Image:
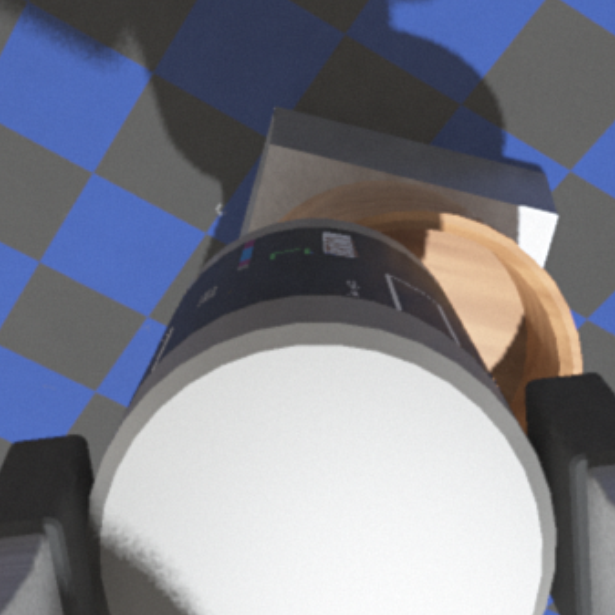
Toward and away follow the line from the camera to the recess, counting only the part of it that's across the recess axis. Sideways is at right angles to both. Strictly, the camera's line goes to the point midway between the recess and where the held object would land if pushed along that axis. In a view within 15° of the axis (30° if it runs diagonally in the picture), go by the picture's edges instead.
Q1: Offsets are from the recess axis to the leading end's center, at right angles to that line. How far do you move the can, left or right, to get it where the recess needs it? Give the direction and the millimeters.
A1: 14.9 mm right

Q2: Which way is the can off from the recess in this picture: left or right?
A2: left

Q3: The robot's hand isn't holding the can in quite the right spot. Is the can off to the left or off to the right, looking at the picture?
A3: It's off to the left.

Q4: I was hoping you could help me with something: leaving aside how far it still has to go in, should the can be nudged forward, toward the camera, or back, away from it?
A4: back

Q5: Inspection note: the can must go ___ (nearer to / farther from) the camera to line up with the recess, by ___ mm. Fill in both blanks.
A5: Farther from, 12.0 mm

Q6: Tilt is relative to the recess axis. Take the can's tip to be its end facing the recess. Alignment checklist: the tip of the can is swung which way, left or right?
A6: right
